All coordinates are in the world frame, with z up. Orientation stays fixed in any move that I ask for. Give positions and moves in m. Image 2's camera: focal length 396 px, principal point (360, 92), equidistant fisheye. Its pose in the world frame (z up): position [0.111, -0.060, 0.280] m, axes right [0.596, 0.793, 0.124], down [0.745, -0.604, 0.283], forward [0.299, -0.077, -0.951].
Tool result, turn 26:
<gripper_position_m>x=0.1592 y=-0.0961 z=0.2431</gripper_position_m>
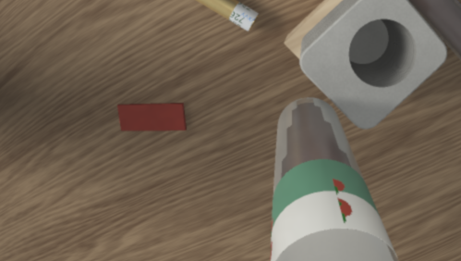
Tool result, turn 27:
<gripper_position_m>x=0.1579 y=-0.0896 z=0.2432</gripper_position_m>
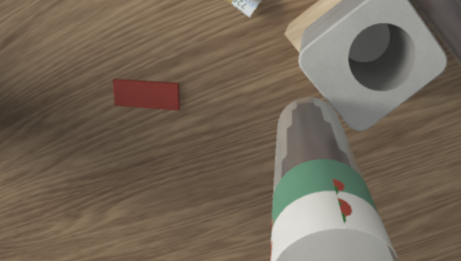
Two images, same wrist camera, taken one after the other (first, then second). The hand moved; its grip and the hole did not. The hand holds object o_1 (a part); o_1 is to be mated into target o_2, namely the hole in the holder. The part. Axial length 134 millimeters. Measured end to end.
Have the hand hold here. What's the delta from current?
x=0.0000 y=0.0000 z=0.0000
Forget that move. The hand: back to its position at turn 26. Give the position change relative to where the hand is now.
x=0.0013 y=-0.0065 z=-0.0001
